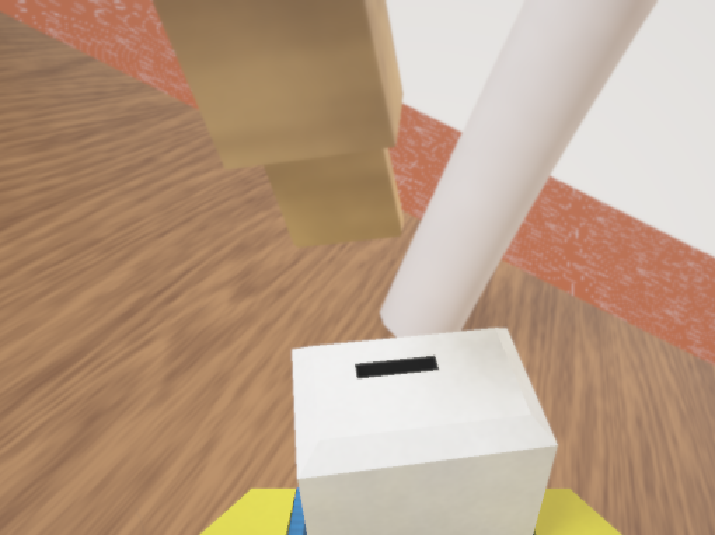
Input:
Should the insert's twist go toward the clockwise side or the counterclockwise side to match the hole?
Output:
counterclockwise

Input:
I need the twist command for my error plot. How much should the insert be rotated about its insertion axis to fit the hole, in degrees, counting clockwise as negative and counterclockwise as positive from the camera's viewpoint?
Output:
13°

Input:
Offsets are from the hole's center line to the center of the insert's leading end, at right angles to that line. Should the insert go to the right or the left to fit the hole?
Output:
It should go to the right.

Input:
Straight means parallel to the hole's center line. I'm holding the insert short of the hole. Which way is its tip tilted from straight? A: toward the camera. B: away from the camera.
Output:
B

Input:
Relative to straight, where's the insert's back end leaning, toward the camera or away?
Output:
It's leaning toward the camera.

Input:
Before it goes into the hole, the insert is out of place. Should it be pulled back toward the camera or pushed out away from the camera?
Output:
Pushed out

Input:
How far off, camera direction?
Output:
6.7 mm too close to the camera.

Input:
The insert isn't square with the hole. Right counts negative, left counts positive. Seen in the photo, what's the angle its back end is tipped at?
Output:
11°
